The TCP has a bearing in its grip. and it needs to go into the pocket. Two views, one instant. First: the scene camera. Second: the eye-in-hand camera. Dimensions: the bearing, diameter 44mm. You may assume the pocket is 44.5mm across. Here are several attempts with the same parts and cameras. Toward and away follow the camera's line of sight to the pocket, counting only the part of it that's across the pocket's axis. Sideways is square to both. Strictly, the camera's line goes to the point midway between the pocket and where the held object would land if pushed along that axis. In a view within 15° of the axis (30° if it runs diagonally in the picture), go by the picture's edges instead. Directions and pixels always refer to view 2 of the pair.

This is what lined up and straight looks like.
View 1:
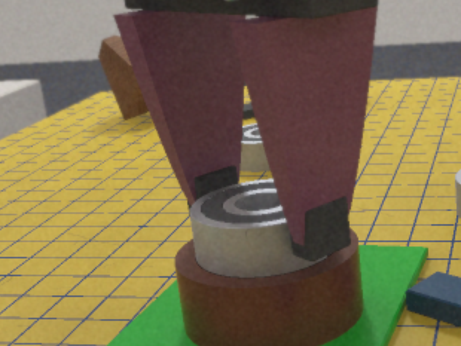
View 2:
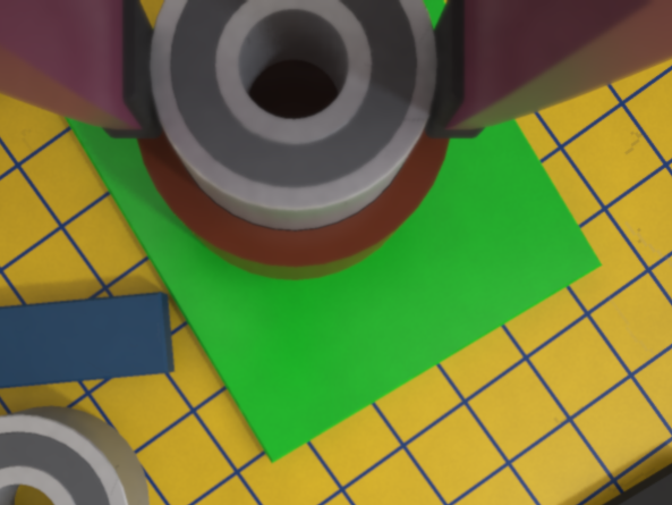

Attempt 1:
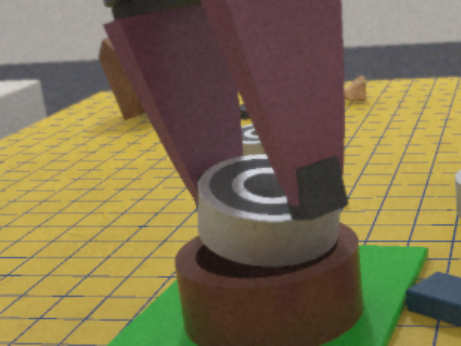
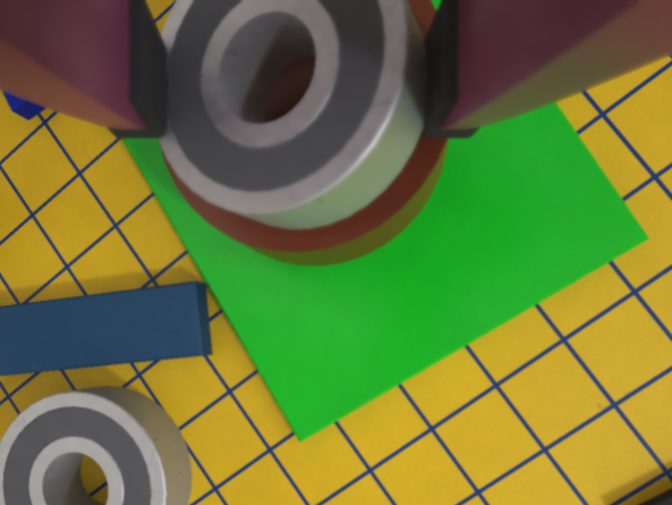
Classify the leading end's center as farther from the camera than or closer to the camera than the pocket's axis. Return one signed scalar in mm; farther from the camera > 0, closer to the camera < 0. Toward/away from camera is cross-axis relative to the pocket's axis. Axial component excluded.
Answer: -3.9
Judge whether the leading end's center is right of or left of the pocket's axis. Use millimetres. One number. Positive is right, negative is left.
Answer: 0.8
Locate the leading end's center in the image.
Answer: [305, 104]
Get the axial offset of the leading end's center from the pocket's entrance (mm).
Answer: 5.0 mm

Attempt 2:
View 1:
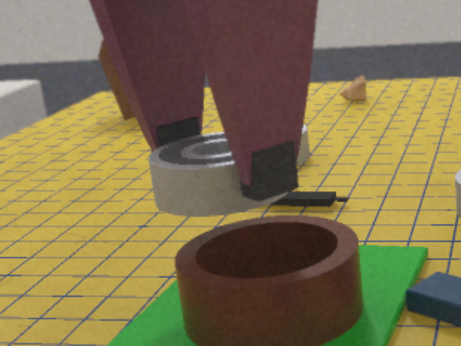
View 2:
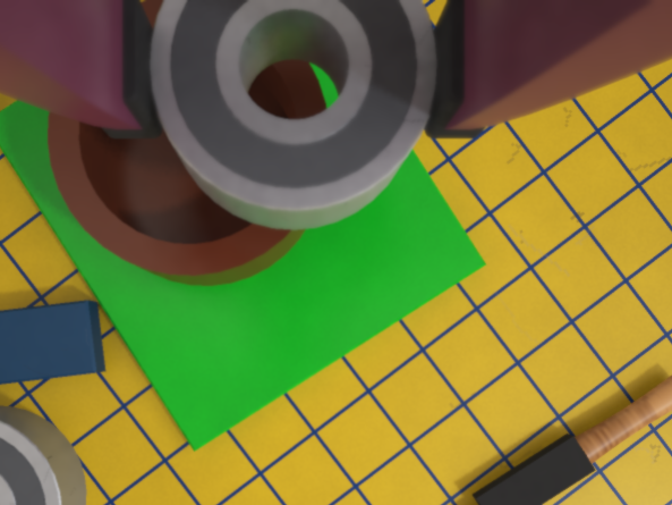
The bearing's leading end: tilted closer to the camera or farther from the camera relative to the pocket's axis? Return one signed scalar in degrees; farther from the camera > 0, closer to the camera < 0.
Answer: 0
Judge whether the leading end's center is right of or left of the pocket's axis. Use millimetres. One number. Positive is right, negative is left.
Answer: 20.5
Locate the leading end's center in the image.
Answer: [292, 106]
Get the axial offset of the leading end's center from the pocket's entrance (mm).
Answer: 13.8 mm

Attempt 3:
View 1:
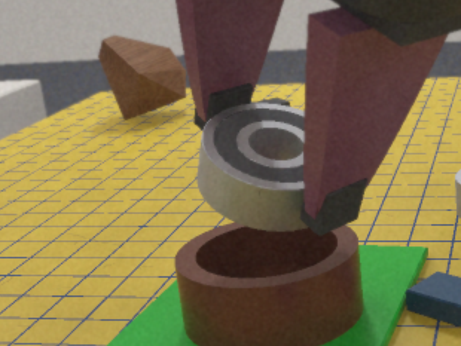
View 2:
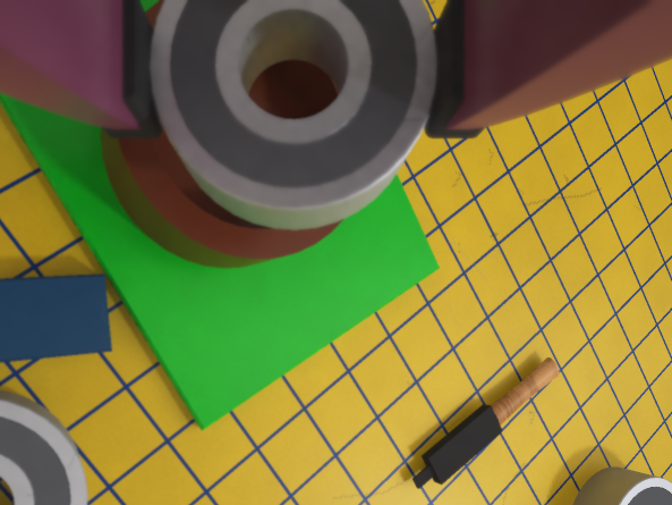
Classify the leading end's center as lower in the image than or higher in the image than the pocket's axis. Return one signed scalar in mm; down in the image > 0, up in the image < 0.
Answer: 3.6
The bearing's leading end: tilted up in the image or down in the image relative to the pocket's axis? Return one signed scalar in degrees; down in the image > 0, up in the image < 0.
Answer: 2
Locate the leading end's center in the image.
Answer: [293, 106]
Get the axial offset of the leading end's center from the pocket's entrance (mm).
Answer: 20.1 mm

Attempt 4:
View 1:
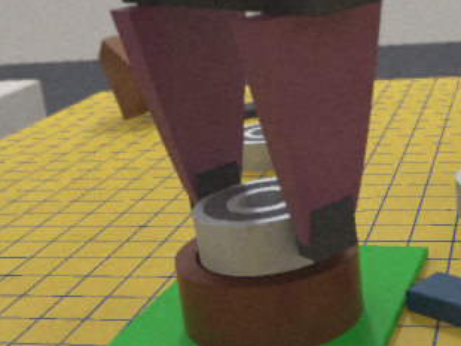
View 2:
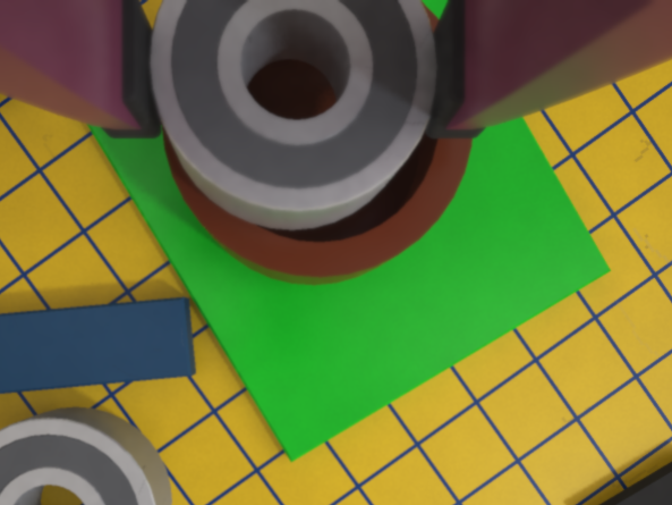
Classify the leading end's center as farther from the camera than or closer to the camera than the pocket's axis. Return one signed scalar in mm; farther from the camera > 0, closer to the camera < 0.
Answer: 1.1
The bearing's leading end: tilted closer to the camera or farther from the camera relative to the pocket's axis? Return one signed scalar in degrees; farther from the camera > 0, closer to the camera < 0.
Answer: -2
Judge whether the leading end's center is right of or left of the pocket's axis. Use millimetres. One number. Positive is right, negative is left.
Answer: -5.3
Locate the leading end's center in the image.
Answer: [290, 106]
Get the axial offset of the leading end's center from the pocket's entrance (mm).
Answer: 2.4 mm

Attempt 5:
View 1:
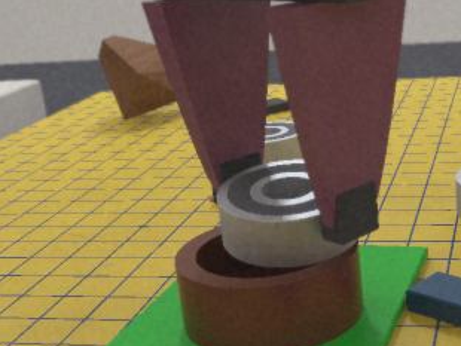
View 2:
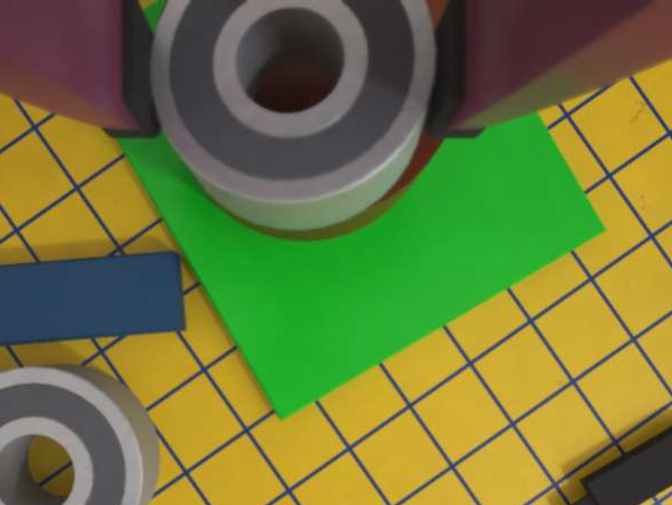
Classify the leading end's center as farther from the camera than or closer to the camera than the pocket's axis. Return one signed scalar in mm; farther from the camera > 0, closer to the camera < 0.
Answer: -9.3
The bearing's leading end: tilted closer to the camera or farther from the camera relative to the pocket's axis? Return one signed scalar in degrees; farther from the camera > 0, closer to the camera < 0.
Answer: -4
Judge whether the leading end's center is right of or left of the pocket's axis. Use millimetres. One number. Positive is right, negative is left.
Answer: -1.4
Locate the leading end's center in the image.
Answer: [298, 108]
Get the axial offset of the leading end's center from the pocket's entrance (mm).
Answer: 2.8 mm
